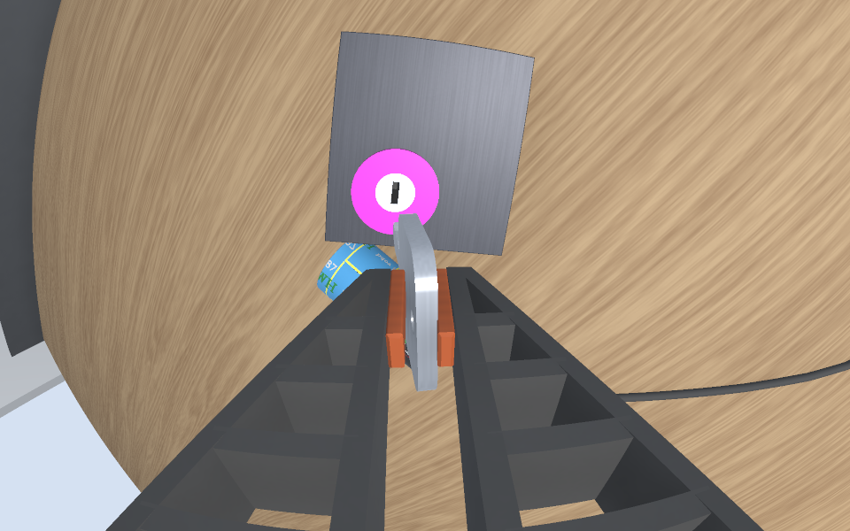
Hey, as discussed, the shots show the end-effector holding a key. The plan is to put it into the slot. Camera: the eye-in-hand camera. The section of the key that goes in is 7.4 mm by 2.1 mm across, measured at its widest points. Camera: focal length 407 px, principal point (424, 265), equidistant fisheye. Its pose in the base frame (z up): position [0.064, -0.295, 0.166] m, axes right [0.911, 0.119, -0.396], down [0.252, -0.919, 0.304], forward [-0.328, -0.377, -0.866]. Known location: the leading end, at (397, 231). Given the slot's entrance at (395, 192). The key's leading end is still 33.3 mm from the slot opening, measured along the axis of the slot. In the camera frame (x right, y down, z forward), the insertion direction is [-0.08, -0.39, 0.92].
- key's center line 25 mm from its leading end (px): (408, 270)
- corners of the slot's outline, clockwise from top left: (392, 181), (399, 182), (397, 204), (390, 203)
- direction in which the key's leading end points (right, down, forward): [-0.15, -0.39, 0.91]
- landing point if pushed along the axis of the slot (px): (395, 201)
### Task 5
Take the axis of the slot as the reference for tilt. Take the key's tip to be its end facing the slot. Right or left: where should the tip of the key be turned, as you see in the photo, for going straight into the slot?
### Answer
right
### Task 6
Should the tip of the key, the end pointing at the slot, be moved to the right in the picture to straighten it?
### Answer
Yes
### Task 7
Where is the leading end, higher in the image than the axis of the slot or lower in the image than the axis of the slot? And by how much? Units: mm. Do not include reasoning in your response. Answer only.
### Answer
lower, 2.9 mm
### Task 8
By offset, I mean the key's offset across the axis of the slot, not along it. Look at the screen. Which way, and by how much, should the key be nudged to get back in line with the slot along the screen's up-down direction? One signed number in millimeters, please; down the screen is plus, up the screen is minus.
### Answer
-2.9 mm
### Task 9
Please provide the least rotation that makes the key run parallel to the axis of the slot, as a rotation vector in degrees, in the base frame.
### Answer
[0, -4, 0]
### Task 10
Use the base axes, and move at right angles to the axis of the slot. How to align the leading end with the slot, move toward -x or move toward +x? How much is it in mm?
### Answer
-x, 0.5 mm
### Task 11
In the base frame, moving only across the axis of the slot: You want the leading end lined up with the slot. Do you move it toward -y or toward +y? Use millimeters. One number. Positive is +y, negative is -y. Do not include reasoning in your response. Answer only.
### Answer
2.8
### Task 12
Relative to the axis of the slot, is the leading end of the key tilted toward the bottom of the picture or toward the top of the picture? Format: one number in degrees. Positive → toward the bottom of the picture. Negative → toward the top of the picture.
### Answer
-1
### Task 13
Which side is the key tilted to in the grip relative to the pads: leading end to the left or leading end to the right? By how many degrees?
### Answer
left, 7°
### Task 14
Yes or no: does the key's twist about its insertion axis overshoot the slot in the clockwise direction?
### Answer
No
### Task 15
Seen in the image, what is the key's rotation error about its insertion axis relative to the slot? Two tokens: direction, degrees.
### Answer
anticlockwise 8
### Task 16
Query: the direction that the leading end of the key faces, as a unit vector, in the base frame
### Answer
[-0.53, 0.00, -0.85]
